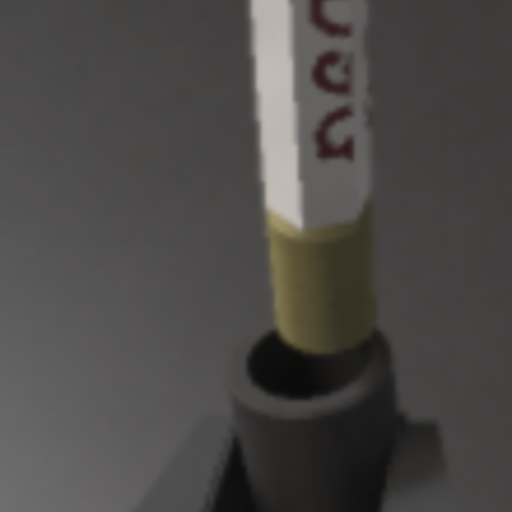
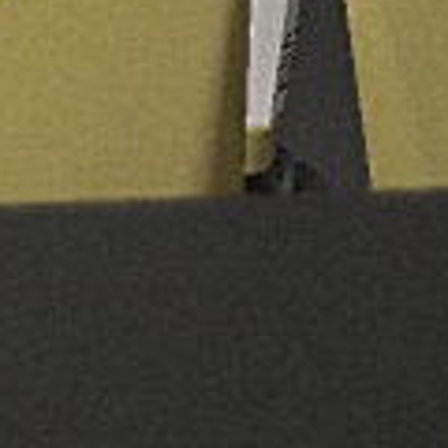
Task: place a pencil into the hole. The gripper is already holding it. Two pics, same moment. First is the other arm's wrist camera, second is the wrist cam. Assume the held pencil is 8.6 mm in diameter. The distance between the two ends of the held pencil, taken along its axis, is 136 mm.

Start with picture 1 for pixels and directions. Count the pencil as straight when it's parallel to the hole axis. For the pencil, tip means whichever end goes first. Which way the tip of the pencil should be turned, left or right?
It should be turned to the right.
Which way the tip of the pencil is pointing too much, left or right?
It points too much to the left.
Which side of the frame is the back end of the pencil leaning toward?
Right
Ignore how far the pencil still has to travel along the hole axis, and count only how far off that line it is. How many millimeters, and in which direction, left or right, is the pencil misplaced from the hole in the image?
2.1 mm, right
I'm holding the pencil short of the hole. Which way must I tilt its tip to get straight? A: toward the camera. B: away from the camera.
A
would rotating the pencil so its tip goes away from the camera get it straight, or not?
no
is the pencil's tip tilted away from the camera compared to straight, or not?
yes
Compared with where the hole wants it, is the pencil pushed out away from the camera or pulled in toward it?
Pushed out
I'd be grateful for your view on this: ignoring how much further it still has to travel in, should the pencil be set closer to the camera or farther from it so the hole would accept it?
closer
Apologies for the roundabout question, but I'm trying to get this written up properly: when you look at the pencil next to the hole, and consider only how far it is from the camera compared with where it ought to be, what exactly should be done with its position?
Move it closer to the camera
